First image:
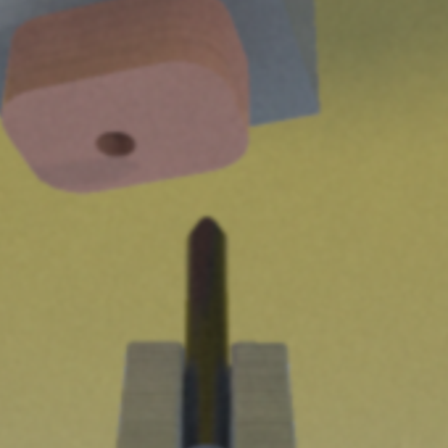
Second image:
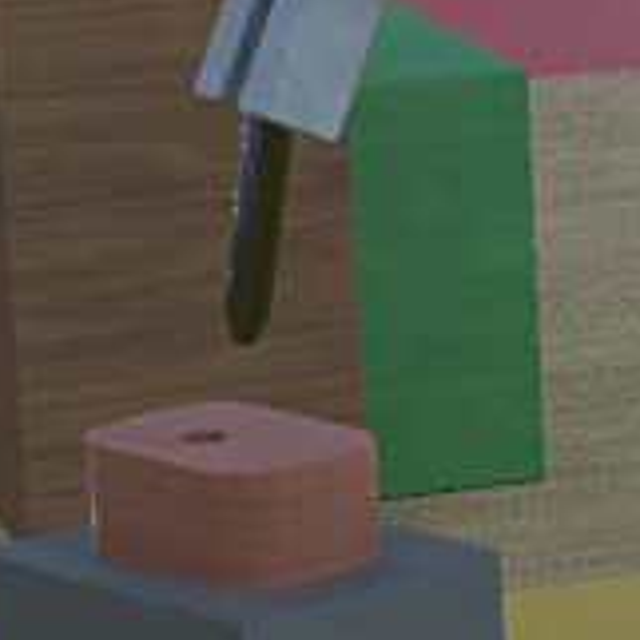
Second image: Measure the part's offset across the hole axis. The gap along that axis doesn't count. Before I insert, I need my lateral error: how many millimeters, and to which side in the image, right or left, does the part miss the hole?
5.2 mm, right

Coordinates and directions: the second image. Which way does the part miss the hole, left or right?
right

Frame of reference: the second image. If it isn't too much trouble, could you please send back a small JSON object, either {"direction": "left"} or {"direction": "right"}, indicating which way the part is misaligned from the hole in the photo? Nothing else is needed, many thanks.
{"direction": "right"}

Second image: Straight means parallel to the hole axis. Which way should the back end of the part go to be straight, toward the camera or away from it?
Toward the camera, by 4°.

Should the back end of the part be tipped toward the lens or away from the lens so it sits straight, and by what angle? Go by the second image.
Toward the lens, 4°

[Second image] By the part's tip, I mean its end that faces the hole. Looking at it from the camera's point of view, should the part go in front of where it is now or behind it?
behind

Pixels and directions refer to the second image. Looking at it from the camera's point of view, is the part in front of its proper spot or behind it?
front

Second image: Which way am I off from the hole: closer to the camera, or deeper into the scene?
Closer to the camera.

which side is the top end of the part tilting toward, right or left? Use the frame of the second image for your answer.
right

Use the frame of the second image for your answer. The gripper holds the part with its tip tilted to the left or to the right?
The tip is tilted to the left.

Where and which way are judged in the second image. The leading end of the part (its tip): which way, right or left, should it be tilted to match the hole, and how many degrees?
Right, 10°
